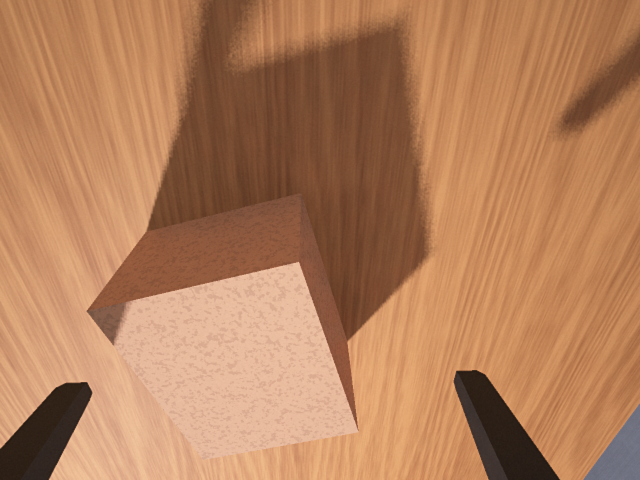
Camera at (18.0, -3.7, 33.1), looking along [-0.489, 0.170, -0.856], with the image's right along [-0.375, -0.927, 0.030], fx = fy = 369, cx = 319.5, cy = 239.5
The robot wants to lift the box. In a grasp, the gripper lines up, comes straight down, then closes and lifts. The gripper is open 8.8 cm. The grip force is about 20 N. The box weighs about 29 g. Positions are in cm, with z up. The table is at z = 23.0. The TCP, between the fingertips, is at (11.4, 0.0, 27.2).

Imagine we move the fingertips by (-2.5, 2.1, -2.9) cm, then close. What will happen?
It's held firmly, and lifts cleanly.

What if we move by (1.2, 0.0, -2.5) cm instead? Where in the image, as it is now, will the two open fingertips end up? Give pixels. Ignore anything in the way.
(105, 286) and (416, 278)

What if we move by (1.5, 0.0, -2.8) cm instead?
(104, 272) and (411, 264)

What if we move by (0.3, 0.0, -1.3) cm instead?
(107, 338) and (436, 329)
